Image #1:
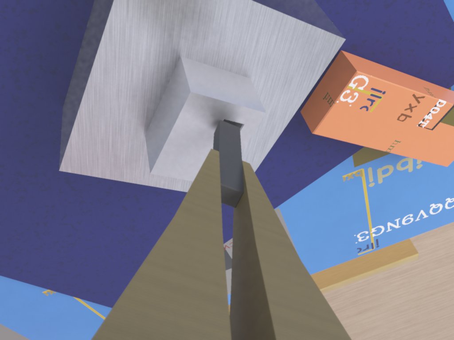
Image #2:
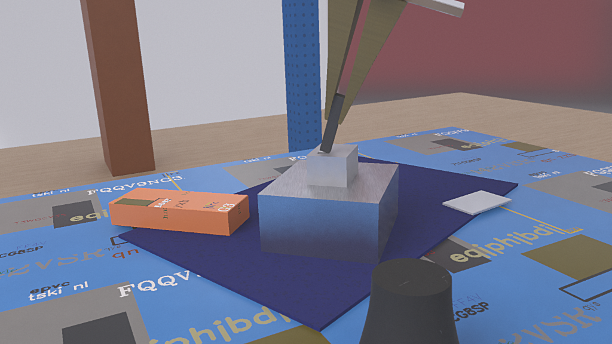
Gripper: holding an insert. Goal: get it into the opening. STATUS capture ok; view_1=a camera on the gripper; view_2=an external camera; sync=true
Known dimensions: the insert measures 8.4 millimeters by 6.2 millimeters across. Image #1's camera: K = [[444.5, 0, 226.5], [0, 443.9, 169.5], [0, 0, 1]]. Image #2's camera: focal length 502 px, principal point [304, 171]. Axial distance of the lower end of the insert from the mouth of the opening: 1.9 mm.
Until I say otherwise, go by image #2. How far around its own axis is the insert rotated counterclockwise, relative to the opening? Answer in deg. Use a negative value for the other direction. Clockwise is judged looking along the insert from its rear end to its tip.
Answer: 1.5
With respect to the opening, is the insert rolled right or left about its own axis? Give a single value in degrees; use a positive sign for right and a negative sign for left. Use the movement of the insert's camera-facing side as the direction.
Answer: 1.5
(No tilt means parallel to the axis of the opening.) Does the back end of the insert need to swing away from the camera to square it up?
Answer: Yes
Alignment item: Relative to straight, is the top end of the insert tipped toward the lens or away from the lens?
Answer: The top end is tipped 15.3° toward the lens.
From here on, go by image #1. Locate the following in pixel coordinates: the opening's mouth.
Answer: [230, 128]
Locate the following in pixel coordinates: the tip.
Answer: [226, 130]
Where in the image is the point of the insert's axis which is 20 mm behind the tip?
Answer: [226, 152]
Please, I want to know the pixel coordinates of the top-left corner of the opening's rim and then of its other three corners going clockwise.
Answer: [224, 119], [243, 124], [235, 136], [217, 132]
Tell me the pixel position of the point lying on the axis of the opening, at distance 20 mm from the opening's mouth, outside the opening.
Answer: [242, 162]
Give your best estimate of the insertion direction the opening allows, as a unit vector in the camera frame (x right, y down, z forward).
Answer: [-0.22, -0.70, 0.68]
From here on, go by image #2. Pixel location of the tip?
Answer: [325, 150]
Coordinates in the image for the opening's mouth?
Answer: [322, 152]
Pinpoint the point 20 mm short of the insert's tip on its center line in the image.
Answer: [331, 129]
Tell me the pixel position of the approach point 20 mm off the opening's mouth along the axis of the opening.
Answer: [322, 128]
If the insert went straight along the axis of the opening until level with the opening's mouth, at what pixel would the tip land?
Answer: [325, 152]
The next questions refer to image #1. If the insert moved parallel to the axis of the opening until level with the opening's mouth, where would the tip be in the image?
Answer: [225, 127]
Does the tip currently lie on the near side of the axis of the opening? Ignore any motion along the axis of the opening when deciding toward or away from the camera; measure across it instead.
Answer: Yes
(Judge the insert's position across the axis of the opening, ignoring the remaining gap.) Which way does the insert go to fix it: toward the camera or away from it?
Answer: Away from the camera, 1.4 mm.
